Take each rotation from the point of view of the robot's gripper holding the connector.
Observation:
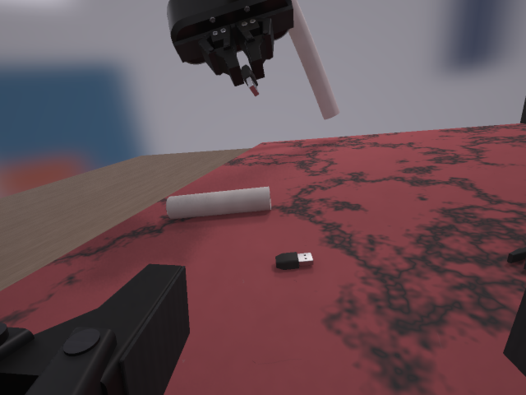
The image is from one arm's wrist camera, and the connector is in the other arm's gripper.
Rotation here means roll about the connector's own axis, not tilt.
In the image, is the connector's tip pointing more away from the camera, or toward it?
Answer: toward
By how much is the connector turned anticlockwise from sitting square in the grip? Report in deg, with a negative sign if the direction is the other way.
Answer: -17
